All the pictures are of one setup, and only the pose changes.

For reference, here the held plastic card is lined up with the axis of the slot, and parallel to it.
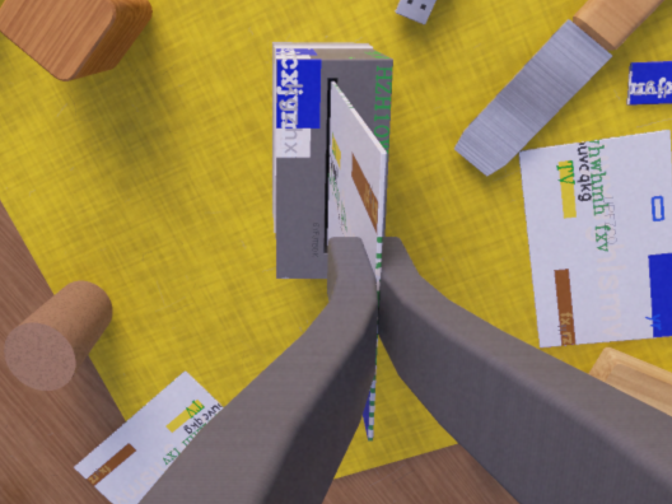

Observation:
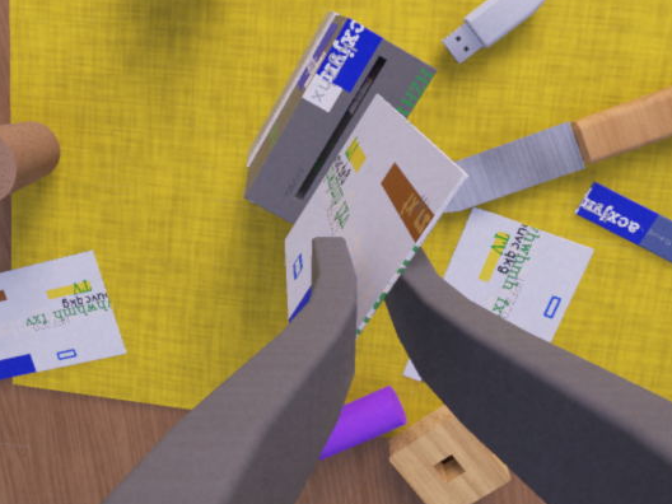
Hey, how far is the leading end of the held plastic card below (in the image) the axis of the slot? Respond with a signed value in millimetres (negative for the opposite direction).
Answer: 7.6
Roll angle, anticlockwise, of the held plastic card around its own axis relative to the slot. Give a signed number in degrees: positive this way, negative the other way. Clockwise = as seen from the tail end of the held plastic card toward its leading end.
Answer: -1
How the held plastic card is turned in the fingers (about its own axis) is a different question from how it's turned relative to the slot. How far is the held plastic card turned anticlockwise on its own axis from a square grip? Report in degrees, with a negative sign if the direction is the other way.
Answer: -30
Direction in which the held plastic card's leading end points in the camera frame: [0.00, -0.24, 0.97]
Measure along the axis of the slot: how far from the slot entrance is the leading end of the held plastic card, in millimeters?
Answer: Hard to tell from nearly end-on: roughly 6 to 27 mm. A look from the side would settle it.
